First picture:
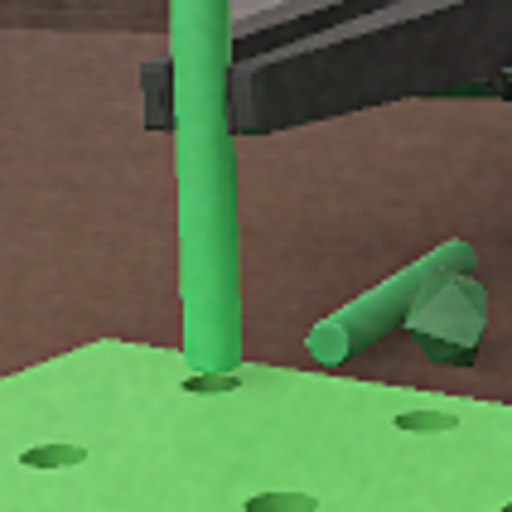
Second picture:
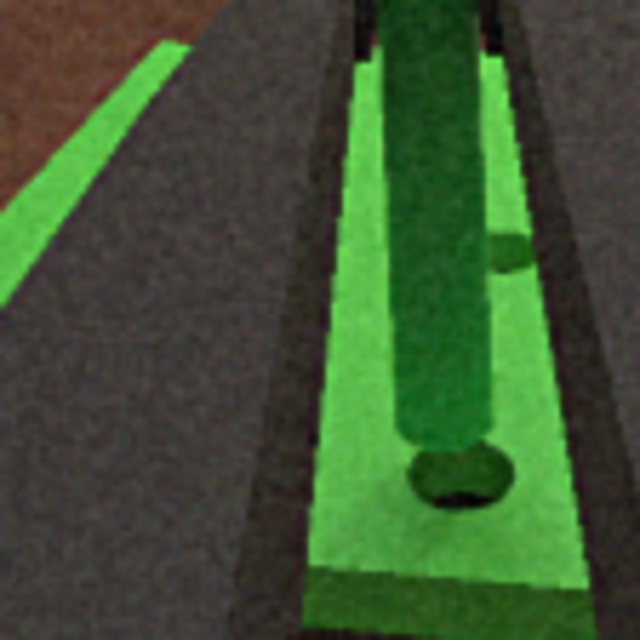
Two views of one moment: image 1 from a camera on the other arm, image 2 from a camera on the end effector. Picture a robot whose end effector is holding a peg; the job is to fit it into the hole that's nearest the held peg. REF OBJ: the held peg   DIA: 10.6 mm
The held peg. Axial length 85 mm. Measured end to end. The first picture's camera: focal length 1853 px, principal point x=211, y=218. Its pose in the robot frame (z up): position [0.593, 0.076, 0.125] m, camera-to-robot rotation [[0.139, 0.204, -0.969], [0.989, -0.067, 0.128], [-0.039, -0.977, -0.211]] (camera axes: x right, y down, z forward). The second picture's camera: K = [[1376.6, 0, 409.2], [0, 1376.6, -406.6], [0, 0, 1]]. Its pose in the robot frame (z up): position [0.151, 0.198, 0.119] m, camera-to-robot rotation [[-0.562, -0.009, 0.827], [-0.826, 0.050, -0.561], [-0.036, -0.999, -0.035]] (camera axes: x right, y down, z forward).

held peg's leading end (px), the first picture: x=213, y=366
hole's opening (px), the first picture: x=211, y=383
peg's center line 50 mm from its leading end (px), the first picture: x=204, y=96
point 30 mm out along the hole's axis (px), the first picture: x=204, y=225
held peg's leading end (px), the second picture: x=444, y=425
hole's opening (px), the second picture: x=461, y=473
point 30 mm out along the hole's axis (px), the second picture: x=451, y=190
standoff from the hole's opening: 4.1 mm
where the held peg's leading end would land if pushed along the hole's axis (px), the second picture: x=446, y=463
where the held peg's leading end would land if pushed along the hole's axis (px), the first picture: x=214, y=387
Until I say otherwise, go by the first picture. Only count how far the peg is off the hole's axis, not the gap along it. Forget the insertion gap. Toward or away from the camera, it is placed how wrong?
Too much toward the camera
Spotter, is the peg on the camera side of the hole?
Yes
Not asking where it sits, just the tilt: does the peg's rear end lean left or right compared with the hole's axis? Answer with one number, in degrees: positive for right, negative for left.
0.2
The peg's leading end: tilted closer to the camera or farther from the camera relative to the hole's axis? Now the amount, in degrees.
farther, 0.1 degrees
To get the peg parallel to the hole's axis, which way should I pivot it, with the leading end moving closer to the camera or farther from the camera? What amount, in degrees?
closer, 0.1 degrees
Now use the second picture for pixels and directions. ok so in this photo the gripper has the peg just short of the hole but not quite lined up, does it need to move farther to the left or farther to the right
farther to the right
